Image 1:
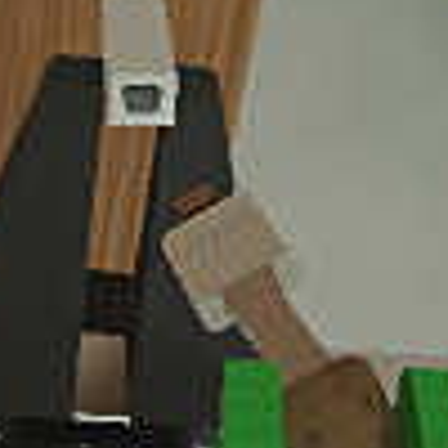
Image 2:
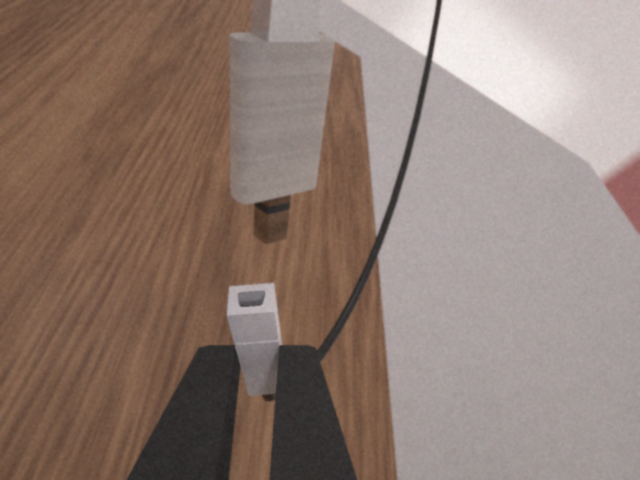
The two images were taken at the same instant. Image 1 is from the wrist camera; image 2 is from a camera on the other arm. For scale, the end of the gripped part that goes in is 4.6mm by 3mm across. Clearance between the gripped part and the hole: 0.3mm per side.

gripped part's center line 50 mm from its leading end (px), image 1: (319, 400)
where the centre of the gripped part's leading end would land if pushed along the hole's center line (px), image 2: (281, 316)
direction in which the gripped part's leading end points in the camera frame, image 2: [-0.12, 0.80, 0.59]
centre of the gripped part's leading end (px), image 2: (271, 236)
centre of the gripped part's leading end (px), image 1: (196, 202)
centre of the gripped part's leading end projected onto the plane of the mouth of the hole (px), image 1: (184, 133)
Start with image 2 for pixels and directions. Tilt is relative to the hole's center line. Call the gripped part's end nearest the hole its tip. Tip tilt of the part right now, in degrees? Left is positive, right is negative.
+9°
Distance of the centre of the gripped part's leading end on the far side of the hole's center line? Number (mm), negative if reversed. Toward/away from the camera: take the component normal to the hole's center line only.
-5.1
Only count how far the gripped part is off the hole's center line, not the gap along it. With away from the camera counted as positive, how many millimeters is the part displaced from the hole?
-5.1 mm
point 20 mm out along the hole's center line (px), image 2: (234, 212)
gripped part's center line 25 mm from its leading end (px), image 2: (284, 47)
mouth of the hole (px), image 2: (251, 298)
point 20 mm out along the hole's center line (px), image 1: (150, 171)
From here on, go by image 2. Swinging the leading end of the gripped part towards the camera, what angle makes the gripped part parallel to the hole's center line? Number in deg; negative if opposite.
-5
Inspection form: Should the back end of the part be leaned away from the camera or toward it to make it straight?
The back end should be leaned 5° toward the camera.
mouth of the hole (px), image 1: (142, 99)
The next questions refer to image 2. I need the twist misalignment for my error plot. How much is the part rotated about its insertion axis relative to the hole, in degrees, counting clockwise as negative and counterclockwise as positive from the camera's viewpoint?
29°
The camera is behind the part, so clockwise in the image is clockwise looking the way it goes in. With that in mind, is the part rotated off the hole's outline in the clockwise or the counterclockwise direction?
It's rotated off in the counterclockwise direction.
